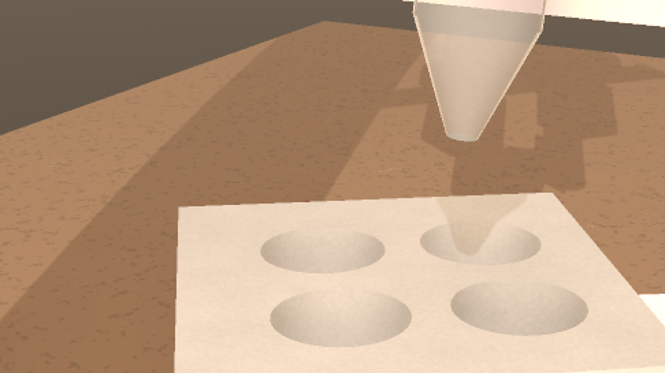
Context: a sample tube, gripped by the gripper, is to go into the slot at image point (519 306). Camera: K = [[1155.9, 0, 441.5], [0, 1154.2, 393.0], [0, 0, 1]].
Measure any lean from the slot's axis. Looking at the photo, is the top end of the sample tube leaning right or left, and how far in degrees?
Right, 5.7°
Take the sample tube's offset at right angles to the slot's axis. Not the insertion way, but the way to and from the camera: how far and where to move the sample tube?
3.4 mm farther from the camera
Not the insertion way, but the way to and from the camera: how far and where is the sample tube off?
3.4 mm too close to the camera
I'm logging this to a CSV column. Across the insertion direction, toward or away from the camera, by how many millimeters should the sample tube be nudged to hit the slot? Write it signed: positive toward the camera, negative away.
-3.4
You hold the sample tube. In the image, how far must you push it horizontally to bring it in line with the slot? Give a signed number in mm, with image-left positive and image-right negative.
-9.8 mm
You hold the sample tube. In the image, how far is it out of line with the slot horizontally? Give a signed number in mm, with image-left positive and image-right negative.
+9.8 mm
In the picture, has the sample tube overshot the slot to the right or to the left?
It has overshot to the left.
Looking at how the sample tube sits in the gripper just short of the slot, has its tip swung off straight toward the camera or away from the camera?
Its tip has swung 3.2° toward the camera.
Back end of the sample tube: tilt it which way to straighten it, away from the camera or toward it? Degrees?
Toward the camera, 3.2°
